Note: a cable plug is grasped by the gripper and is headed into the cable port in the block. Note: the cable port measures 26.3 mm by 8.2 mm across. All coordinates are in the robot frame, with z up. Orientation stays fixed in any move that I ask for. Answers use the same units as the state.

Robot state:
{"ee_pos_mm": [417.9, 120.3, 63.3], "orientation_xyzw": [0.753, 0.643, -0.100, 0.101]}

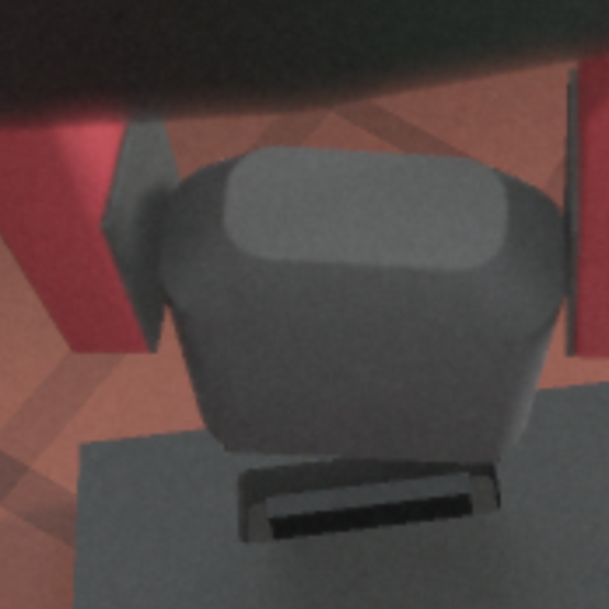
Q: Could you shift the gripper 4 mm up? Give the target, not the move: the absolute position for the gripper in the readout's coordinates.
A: [417.9, 120.3, 67.3]
